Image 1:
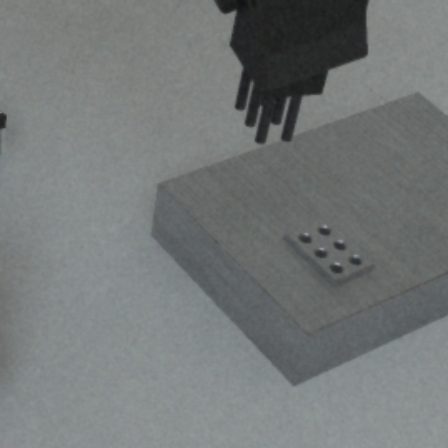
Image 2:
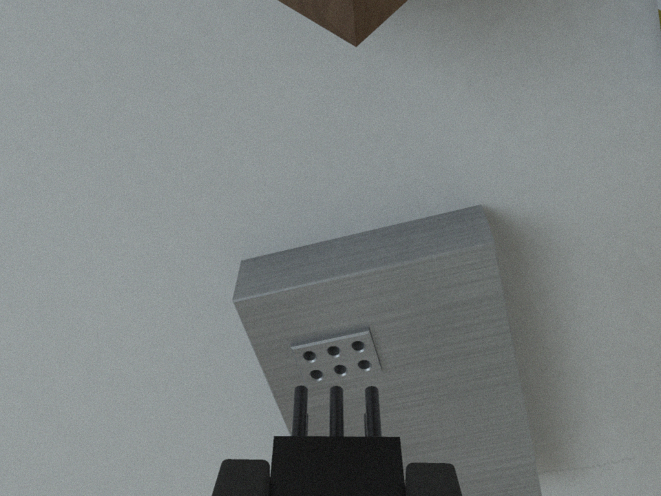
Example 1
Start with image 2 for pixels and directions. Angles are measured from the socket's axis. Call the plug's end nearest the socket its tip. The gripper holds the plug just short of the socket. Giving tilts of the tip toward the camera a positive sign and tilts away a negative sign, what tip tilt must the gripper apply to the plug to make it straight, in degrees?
-2°
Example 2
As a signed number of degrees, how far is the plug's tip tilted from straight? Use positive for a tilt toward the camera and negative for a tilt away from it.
+2°
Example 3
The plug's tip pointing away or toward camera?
toward
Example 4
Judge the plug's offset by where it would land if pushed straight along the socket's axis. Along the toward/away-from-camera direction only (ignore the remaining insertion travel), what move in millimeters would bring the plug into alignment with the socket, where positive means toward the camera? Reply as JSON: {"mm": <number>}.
{"mm": -21.3}
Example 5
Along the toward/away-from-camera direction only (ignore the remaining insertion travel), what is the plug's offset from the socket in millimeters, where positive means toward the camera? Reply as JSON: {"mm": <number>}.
{"mm": 21.3}
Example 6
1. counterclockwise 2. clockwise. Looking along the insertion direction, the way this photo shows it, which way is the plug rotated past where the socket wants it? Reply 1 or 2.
2
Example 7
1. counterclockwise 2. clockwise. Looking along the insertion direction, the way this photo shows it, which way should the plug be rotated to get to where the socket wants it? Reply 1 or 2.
1
